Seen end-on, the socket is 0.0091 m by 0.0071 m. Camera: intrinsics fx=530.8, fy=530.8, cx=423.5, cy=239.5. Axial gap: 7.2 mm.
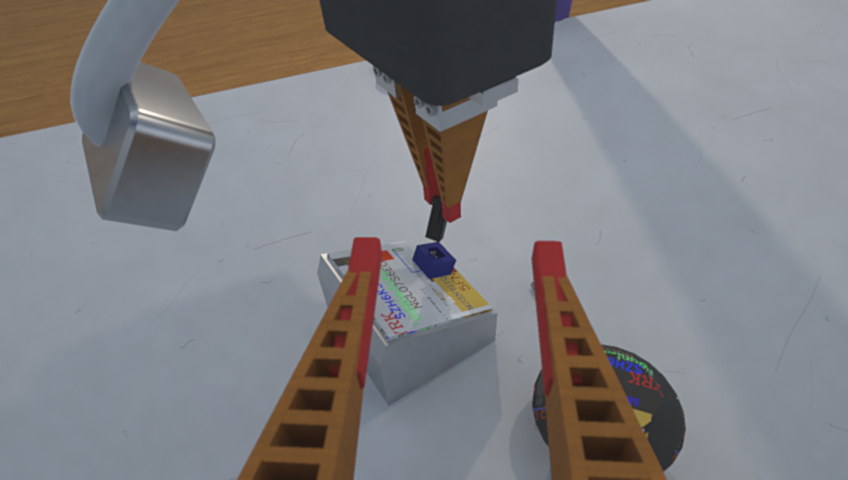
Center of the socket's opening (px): (436, 252)
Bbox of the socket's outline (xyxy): [426, 246, 446, 258]
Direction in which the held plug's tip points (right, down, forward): [-0.19, 0.87, 0.46]
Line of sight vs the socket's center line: 57°
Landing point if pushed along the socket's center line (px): (430, 248)
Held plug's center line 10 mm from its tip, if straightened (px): (439, 222)
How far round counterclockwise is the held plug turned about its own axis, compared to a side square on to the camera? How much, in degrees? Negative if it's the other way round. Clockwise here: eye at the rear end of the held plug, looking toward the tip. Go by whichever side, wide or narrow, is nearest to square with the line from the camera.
-16
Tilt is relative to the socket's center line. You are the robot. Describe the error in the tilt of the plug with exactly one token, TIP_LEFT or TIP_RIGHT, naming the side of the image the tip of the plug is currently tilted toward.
TIP_RIGHT
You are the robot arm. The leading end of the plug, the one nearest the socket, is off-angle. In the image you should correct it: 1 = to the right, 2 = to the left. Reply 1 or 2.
2
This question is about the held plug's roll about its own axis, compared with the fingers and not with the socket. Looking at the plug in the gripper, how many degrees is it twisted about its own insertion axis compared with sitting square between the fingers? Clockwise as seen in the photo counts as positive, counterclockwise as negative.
-31°
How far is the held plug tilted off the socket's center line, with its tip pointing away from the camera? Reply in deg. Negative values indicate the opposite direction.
-5
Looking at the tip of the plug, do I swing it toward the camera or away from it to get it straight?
Away
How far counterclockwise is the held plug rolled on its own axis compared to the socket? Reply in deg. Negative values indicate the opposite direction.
31
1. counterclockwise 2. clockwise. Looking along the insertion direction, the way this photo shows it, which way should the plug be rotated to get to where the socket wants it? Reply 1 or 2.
2
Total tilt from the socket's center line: 7°
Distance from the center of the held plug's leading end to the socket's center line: 4.1 mm
